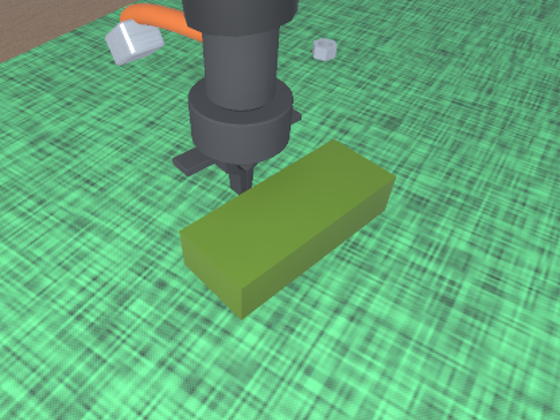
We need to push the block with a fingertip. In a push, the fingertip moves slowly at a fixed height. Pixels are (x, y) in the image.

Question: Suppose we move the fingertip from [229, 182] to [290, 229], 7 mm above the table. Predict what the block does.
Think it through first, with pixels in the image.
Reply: In the image, it goes mostly right.
The center of mass is at [292, 219]. Projected to the push's height, it's at [291, 229].
The push's line passes through the center of mass.
Pushing right, through the center of mass, slides it with almost no turn.
Answer: It slides along with almost no turn.
